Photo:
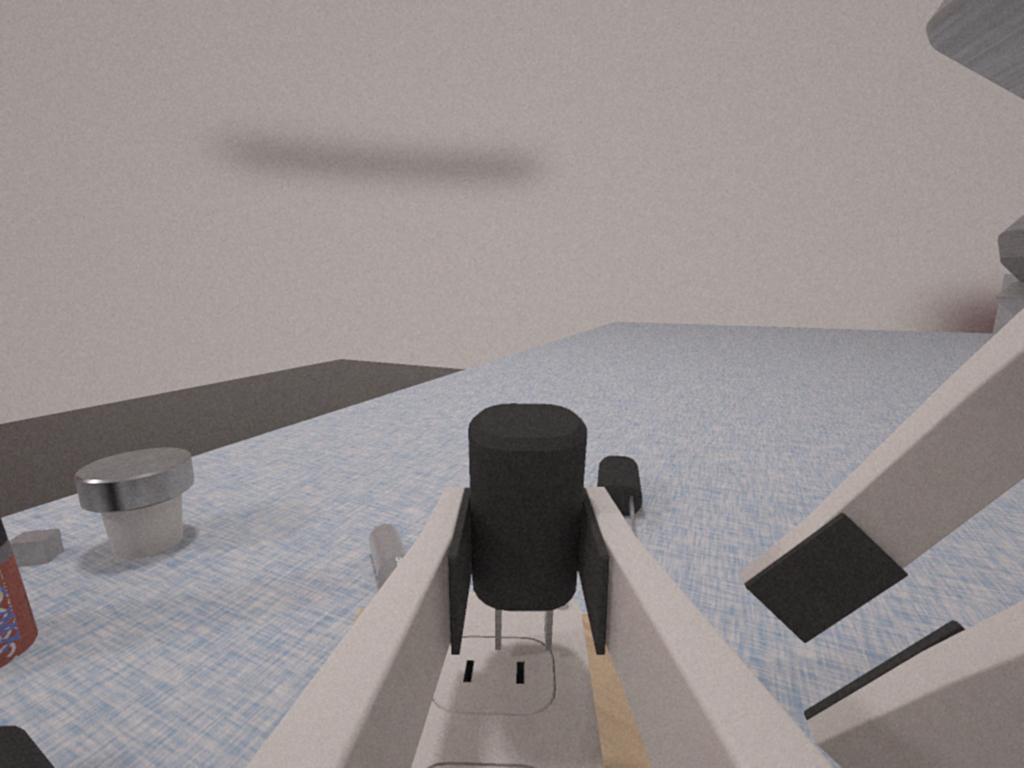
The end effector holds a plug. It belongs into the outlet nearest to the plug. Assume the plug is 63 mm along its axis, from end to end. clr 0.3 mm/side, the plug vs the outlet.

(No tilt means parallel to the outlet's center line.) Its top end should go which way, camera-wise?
Away from the camera.
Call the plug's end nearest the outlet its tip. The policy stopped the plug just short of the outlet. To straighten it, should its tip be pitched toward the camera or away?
Its tip should be pitched toward the camera.
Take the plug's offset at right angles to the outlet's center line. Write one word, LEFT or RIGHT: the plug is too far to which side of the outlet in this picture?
RIGHT
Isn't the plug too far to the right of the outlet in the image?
Yes
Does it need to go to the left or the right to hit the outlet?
left
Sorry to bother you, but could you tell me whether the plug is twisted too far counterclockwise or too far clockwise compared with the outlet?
Counterclockwise
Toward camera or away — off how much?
7 mm away from the camera.
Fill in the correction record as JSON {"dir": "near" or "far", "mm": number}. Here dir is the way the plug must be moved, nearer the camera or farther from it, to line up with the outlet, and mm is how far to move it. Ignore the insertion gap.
{"dir": "near", "mm": 7}
